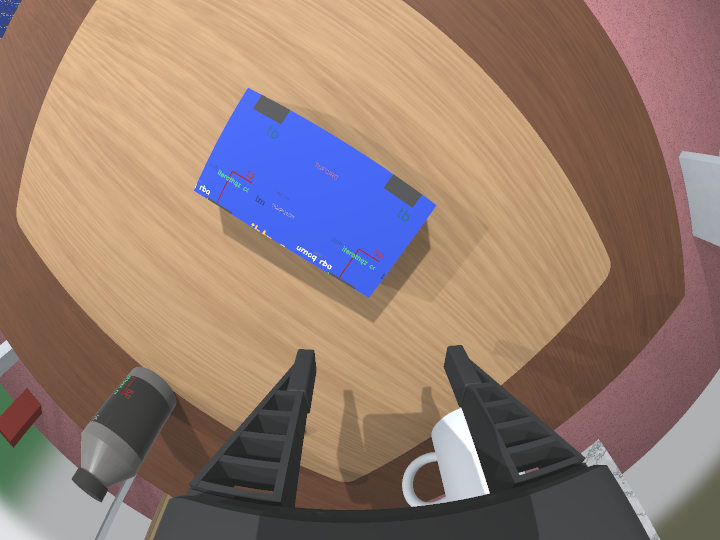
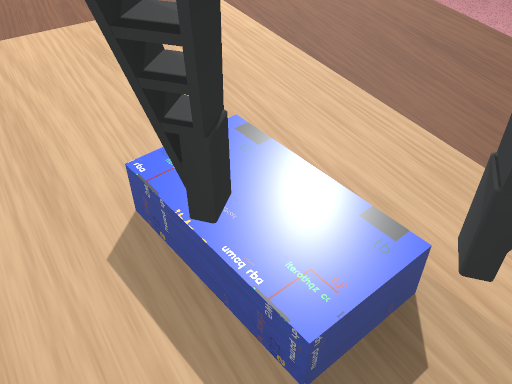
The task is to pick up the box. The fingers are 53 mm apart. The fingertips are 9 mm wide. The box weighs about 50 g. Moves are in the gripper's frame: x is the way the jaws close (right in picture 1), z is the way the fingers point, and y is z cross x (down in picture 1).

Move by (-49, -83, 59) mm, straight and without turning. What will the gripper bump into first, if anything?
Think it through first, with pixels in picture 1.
Path of the gripper's tip: (381, 360) to (280, 150)
Height above the table: 80 mm to 22 mm
After 101 mm, a finger hits the box at (236, 160).
Answer: The box

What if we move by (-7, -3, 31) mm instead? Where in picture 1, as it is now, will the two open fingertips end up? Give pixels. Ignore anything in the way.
(308, 315) and (416, 314)

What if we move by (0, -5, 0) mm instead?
(314, 350) and (446, 346)
